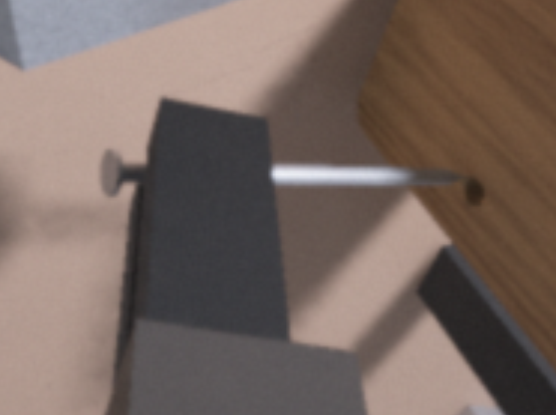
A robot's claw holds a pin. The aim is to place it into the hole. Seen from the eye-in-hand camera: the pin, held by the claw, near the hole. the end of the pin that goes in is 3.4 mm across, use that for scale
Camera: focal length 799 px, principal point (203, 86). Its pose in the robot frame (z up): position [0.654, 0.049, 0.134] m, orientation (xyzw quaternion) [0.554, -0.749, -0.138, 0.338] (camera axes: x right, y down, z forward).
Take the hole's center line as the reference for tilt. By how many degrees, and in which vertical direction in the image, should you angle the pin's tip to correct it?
4° up
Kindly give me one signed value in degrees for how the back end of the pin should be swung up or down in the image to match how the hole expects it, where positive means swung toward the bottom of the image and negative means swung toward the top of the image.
+4°
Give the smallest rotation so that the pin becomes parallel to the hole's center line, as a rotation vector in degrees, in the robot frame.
[0, 0, 7]
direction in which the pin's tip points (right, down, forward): [0.87, 0.06, 0.48]
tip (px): (463, 177)
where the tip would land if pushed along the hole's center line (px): (468, 176)
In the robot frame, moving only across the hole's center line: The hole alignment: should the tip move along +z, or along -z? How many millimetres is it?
+z, 3 mm
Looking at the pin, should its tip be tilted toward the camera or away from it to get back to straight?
toward
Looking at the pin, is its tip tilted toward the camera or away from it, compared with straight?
away
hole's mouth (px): (471, 192)
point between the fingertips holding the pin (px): (195, 159)
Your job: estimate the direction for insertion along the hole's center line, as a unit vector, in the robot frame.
[-0.40, -0.92, 0.00]
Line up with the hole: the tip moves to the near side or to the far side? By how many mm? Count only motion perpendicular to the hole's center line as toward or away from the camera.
0 mm
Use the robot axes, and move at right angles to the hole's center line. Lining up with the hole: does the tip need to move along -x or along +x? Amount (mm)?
-x, 2 mm
